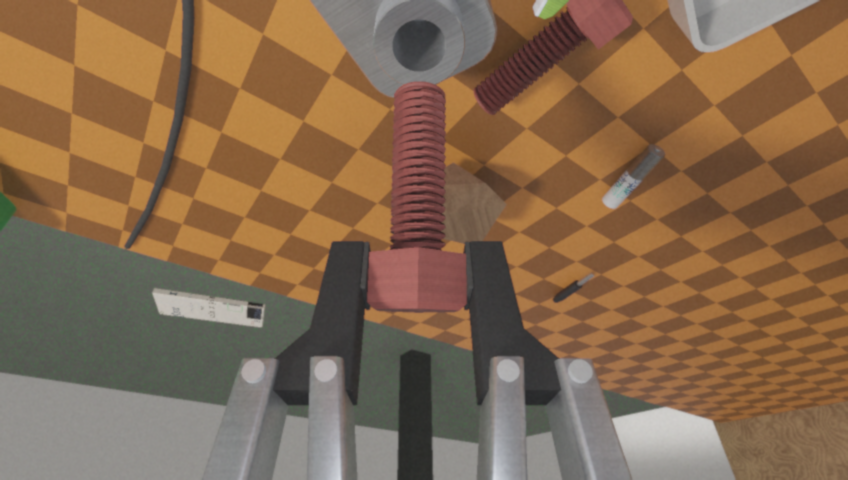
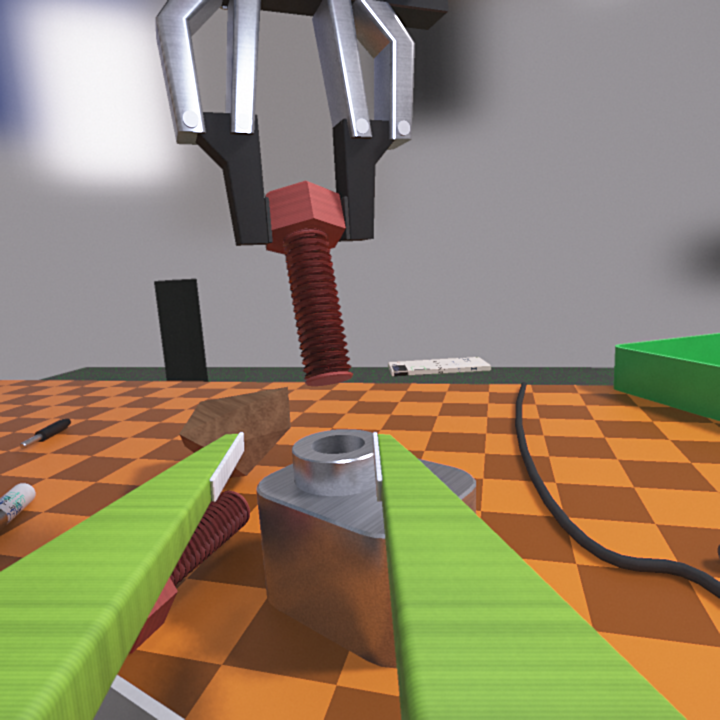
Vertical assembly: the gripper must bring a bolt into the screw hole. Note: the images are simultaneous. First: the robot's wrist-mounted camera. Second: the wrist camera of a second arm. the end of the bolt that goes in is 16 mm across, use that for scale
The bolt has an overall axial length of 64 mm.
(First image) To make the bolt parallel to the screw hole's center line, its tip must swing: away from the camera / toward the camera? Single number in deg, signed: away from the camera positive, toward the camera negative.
24
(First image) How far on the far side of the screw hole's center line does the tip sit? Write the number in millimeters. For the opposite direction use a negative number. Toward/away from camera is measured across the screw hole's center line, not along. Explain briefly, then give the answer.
The first image: tip at (420, 95), screw hole at (419, 46)
The second image: tip at (329, 381), screw hole at (338, 443)
Let g be the gap along the axis, d the offset away from the first image's camera, and s the offset to the right in the first image
s ≈ 0.2 mm
In the first image it looks 13.3 mm out along the axis: 0.48 g + 0.88 d = 13.3
In the second image it looks 20.0 mm out along the axis: 0.94 g + 0.33 d - 0.11 s = 20.0
Solving: g = 19.8 mm, d = 4.3 mm
Answer: 4.3
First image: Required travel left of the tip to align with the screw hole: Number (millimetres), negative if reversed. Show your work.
Tip at (420, 95), screw hole at (419, 46)
Gap along the axis ≈ 19.8 mm
Pushed straight in, it lands at (419, 59)
Its miss has a component of 0.5 px right
Scale that way ≈ 3.07 px/mm
Offset = 0.5 / 3.07 = 0.2 mm
Answer: 0.2
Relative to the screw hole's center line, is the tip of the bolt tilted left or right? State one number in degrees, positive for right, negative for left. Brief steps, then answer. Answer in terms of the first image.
Tip at (420, 95)
50 mm back along its center line: (417, 259)
If it were straight, that would be at (420, 226)
The difference has a component of 4.2 px left
At about 3.96 px/mm, that's 4.2 / 3.96 = 1.1 mm
Its rear end leans asin(1.1 / 50) = 1° that way, so its tip points right
Answer: 1
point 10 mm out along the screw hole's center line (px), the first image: (419, 64)
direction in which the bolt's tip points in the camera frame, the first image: [0.02, -0.98, 0.22]
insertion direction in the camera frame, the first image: [0.00, -0.81, 0.59]
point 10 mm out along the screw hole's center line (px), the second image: (336, 413)
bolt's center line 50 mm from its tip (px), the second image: (305, 238)
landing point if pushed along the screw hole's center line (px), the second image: (333, 440)
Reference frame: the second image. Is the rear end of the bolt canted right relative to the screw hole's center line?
no
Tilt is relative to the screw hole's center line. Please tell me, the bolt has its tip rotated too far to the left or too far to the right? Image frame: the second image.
Too far to the right.
